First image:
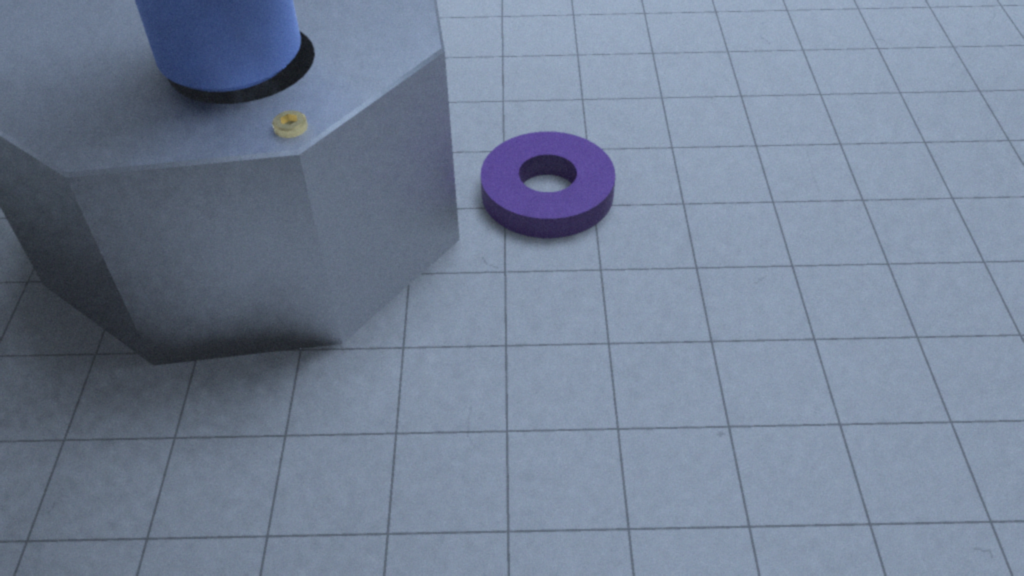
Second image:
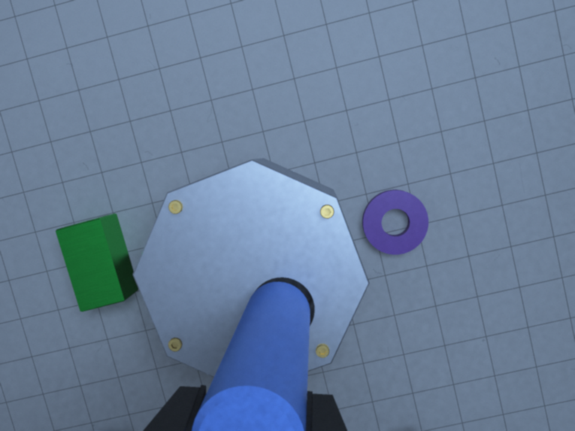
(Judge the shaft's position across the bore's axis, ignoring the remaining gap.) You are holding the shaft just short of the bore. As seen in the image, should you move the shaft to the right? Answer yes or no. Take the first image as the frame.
Yes

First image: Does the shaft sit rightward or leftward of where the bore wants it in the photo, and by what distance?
Leftward, 1.8 mm
